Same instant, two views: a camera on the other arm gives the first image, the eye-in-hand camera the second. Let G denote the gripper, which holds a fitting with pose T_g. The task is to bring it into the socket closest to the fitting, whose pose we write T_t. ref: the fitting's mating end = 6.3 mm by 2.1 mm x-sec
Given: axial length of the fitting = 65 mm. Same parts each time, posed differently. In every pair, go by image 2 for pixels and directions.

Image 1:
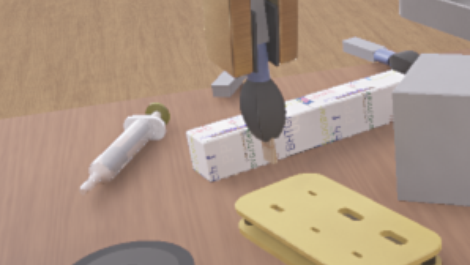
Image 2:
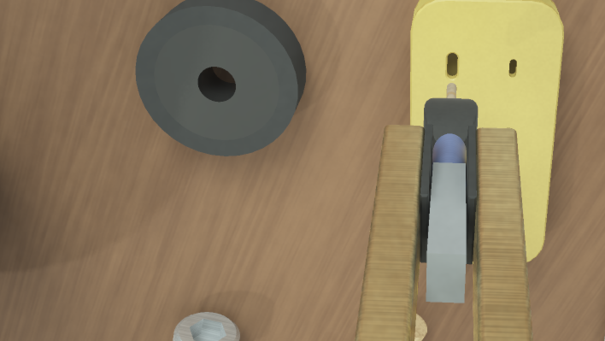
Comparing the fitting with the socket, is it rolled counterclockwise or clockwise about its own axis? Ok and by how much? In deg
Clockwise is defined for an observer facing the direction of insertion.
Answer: 0 deg
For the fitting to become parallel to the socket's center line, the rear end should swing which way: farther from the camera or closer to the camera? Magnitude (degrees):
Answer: 0 deg
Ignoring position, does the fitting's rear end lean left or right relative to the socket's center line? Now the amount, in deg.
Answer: 0 deg

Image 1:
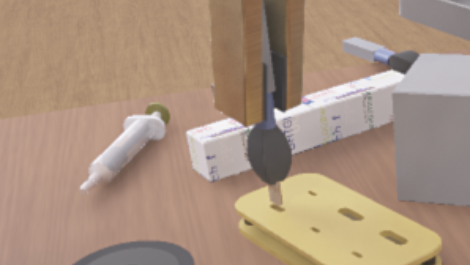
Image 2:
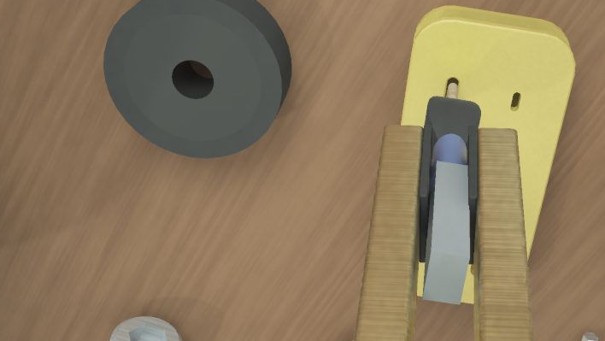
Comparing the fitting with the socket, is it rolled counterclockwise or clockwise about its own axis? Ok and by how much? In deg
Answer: 0 deg
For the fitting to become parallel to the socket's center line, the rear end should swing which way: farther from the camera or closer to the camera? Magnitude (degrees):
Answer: 0 deg
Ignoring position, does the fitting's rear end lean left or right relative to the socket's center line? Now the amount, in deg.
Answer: 0 deg
